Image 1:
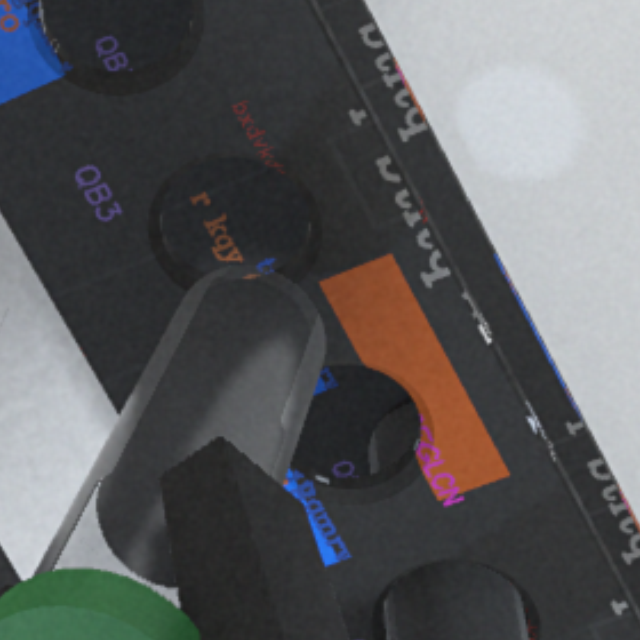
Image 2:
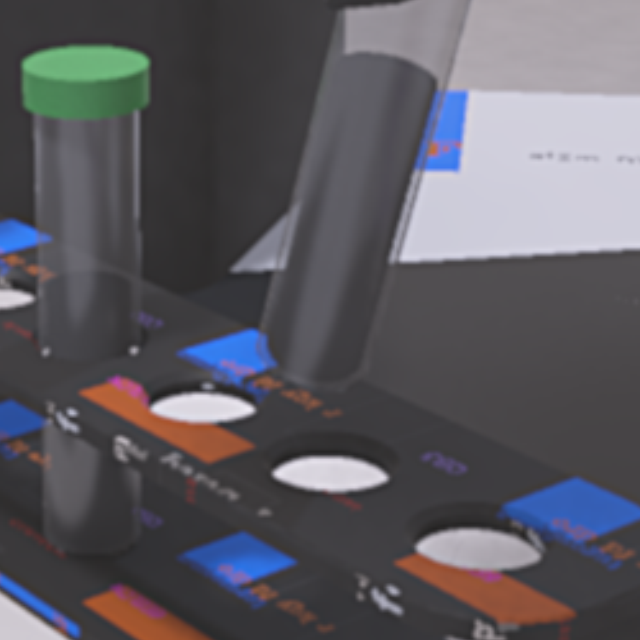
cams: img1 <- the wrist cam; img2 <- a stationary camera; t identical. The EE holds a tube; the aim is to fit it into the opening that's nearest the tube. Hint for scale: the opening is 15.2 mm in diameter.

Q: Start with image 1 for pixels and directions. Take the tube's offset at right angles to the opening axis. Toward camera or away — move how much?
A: 5.2 mm toward the camera.
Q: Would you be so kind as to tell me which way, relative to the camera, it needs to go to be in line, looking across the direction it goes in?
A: Toward the camera
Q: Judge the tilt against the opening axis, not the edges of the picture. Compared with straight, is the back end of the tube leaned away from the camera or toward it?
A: Toward the camera
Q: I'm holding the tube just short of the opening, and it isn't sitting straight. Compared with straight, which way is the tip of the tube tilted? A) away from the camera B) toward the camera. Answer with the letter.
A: A
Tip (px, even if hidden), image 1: (251, 334)
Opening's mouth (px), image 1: (234, 229)
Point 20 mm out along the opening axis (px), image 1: (234, 334)
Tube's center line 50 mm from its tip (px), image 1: (150, 566)
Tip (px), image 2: (310, 363)
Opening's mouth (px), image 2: (331, 459)
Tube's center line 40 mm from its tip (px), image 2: (384, 81)
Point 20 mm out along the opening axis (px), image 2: (335, 314)
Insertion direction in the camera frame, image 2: [0.03, 0.92, 0.39]
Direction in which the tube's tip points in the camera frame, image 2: [-0.14, 0.84, 0.53]
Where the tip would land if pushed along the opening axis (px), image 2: (308, 443)
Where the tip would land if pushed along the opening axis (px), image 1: (250, 275)
